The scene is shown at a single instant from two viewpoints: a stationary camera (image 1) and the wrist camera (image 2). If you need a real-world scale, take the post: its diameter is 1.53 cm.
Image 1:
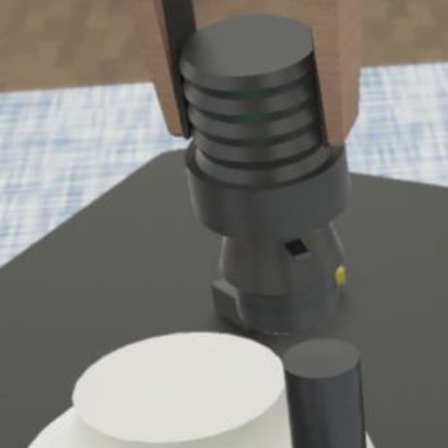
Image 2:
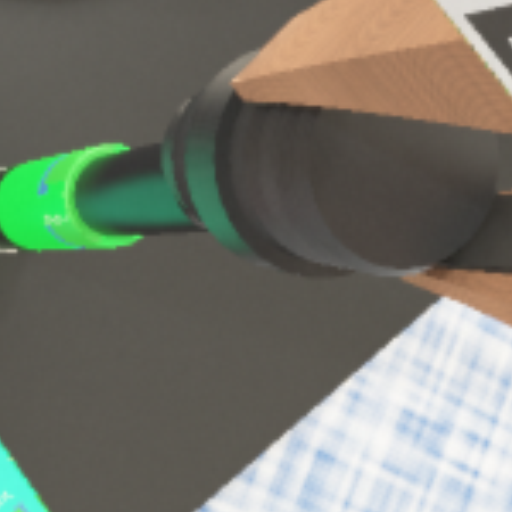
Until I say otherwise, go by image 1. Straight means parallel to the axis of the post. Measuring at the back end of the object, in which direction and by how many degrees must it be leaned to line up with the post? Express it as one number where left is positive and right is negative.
-2°
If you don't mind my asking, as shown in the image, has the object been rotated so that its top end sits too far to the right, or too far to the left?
Its top end sits 2° too far to the left.
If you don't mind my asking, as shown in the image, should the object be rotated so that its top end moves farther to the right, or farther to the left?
Its top end should move 2° farther to the right.
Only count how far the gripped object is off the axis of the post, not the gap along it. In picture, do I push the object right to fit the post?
Yes
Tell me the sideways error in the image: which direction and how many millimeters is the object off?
Left, 5.2 mm
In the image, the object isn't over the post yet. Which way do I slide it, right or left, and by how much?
Right, 5.2 mm
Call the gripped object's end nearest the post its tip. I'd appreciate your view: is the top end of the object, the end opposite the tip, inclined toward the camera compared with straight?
Yes
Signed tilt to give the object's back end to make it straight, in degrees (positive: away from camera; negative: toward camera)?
+7°
